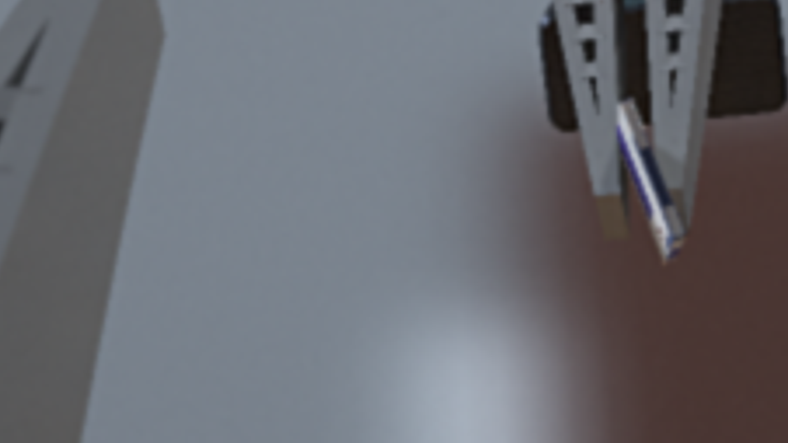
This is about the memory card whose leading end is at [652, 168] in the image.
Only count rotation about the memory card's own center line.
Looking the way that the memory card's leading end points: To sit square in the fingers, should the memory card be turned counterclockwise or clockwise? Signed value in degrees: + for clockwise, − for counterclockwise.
-17
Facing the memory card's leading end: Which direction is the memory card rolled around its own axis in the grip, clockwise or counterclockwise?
counterclockwise
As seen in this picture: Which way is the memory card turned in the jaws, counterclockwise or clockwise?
counterclockwise
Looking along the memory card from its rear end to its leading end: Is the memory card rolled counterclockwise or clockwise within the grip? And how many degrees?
17° clockwise
